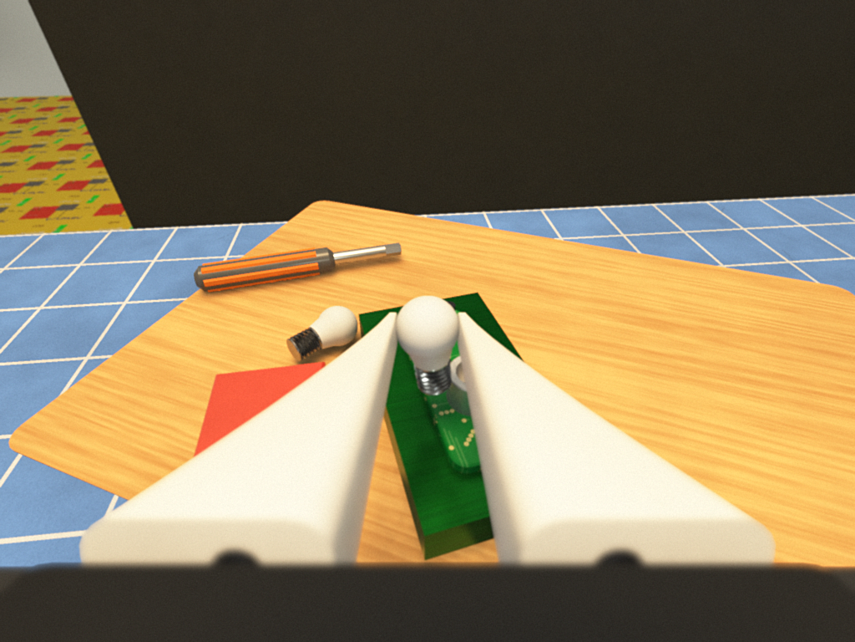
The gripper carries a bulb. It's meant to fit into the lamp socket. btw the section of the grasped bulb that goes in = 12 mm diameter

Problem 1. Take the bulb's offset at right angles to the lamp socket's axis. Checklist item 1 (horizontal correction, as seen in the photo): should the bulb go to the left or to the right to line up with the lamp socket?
Right

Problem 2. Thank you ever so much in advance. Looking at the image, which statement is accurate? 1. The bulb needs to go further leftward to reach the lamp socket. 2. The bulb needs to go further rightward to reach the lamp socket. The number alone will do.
2

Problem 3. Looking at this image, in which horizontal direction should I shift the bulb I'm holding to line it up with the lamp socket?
To the right.

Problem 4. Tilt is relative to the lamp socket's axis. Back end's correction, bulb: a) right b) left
a

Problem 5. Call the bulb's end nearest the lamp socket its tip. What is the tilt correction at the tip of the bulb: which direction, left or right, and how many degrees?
Left, 6°

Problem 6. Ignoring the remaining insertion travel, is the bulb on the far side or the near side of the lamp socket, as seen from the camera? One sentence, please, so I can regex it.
It is on the near side.
